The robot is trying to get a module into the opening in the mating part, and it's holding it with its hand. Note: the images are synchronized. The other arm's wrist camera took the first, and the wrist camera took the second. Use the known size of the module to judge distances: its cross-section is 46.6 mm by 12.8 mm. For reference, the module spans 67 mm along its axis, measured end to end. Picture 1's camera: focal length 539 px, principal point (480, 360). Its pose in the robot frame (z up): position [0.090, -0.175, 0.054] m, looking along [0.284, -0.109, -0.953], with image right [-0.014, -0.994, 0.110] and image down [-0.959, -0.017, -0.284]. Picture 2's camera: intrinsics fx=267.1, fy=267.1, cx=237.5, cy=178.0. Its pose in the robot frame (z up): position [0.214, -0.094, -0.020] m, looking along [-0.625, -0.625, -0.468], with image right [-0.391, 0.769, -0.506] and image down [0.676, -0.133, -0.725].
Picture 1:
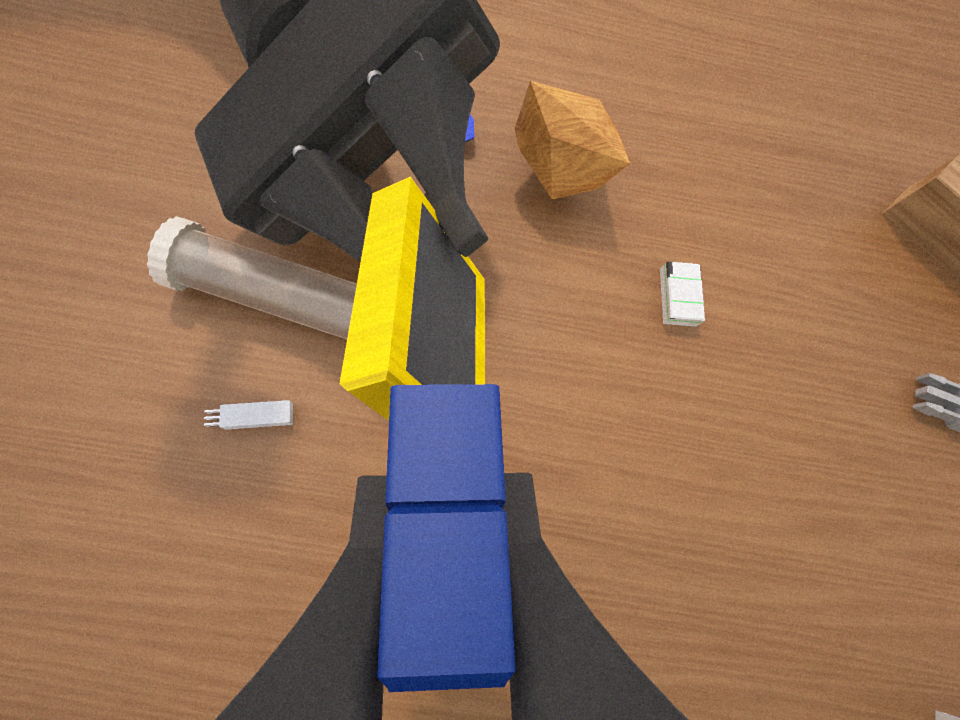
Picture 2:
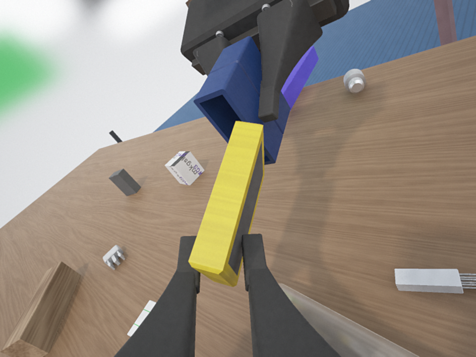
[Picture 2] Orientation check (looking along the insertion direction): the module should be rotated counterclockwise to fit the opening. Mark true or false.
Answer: True
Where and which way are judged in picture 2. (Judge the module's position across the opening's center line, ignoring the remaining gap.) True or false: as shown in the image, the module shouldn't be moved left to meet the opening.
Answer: False
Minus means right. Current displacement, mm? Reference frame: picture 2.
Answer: -10.5 mm
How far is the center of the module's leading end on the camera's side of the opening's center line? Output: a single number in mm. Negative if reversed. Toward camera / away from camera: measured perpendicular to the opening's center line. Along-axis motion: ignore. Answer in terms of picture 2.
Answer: -1.5
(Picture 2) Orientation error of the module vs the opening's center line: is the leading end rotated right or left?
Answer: left
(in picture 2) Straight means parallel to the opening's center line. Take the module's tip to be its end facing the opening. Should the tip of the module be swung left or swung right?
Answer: It should be swung right.
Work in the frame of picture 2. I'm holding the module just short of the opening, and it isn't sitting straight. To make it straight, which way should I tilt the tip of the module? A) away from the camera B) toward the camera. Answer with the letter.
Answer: A
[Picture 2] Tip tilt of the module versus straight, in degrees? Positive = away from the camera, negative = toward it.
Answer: -6°
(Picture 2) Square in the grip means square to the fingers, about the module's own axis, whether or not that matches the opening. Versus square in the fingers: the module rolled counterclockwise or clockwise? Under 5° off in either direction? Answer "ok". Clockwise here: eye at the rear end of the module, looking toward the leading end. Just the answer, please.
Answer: counterclockwise
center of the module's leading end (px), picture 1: (420, 427)
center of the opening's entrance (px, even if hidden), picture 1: (445, 434)
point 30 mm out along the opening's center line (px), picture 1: (444, 321)
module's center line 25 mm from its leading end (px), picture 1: (426, 344)
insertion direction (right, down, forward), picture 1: [0.03, 0.89, -0.46]
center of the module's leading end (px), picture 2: (252, 149)
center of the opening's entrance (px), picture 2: (237, 134)
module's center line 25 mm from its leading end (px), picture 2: (240, 191)
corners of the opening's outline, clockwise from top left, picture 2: (199, 103), (222, 94), (270, 160), (249, 164)
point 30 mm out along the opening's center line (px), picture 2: (219, 179)
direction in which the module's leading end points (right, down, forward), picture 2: [0.26, -0.87, 0.42]
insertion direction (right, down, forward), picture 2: [0.29, -0.80, 0.53]
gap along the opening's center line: 4.9 mm
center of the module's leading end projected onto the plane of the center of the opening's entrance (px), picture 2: (255, 142)
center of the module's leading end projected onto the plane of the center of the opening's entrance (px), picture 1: (419, 446)
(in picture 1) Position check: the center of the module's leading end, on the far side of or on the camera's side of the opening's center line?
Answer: far side
